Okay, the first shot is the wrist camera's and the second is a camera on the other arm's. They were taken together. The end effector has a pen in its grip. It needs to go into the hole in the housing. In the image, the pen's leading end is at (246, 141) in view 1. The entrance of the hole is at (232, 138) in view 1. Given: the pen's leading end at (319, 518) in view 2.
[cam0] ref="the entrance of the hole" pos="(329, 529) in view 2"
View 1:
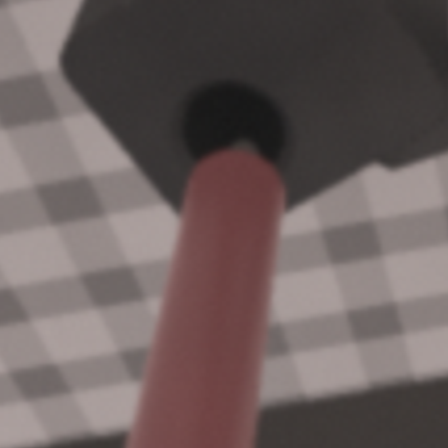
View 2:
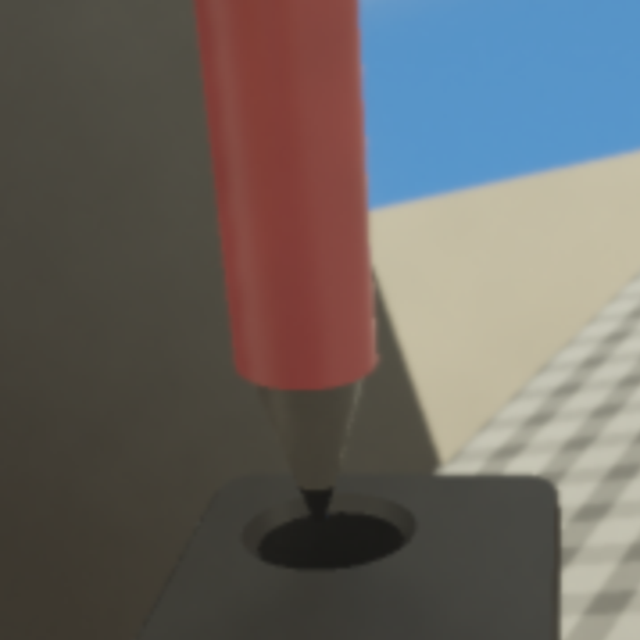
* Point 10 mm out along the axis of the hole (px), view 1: (220, 189)
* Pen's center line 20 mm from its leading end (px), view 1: (228, 238)
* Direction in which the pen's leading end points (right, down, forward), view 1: [0.01, -0.66, 0.75]
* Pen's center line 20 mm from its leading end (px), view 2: (296, 239)
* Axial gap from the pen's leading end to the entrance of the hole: 1.8 mm
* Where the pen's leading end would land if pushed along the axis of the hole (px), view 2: (321, 540)
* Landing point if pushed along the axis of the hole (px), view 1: (248, 132)
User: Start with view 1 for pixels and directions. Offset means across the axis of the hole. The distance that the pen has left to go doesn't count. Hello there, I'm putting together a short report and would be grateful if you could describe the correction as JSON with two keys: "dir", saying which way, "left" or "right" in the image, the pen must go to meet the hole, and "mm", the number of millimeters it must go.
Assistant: {"dir": "left", "mm": 1.4}
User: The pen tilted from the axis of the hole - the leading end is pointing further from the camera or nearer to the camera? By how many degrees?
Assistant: 4° further
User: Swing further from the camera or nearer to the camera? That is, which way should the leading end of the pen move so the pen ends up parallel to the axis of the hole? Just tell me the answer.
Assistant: Nearer
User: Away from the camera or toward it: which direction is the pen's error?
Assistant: Toward the camera.
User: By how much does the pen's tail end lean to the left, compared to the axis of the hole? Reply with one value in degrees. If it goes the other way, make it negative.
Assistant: -1
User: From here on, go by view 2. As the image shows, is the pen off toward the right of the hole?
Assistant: No
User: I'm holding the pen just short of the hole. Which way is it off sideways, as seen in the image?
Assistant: Left.
